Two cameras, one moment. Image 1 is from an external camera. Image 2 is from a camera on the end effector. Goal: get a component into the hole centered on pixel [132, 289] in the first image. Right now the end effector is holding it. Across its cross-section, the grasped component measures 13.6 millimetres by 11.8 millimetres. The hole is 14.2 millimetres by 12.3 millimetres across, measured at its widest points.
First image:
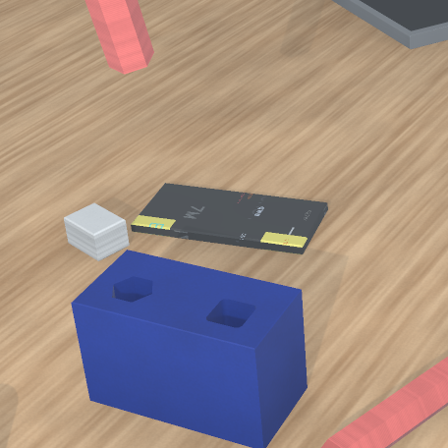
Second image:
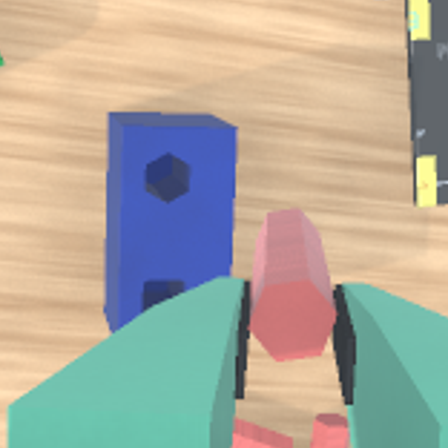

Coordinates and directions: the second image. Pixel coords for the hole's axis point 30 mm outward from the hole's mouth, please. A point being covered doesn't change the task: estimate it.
(186, 197)
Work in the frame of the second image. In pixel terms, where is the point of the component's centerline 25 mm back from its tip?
(289, 262)
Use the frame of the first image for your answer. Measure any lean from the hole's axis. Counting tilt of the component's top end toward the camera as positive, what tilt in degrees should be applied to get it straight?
-11°
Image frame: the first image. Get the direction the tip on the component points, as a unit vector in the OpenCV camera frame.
[0.16, 0.69, 0.70]
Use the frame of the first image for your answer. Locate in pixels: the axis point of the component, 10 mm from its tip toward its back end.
(121, 30)
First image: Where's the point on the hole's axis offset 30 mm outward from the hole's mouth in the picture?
(119, 206)
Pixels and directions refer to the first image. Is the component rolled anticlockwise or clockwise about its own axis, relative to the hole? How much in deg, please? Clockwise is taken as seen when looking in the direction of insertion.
19° clockwise
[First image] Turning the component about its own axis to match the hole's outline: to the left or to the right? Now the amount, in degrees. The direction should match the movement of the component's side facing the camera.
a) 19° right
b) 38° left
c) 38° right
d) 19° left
a
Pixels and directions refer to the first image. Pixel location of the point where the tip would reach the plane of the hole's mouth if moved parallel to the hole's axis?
(160, 265)
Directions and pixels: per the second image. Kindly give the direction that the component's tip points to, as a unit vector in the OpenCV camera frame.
[0.00, -0.15, 0.99]
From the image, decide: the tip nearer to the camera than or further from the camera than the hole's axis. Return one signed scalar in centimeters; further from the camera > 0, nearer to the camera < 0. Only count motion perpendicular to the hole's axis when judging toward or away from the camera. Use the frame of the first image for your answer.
1.12
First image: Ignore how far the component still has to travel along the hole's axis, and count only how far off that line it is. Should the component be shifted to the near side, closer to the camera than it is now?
Yes
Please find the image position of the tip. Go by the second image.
(287, 237)
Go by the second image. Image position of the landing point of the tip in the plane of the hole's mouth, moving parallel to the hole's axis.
(220, 182)
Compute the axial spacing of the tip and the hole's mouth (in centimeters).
7.11
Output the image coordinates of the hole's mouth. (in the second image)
(167, 178)
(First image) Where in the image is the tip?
(131, 59)
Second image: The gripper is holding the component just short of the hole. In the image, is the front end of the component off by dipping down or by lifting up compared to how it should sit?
down
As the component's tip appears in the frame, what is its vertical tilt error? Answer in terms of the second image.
Tip tilted down
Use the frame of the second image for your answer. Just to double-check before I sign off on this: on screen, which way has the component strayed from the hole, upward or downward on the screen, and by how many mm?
Downward, 1.9 mm
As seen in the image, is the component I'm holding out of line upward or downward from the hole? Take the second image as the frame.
downward
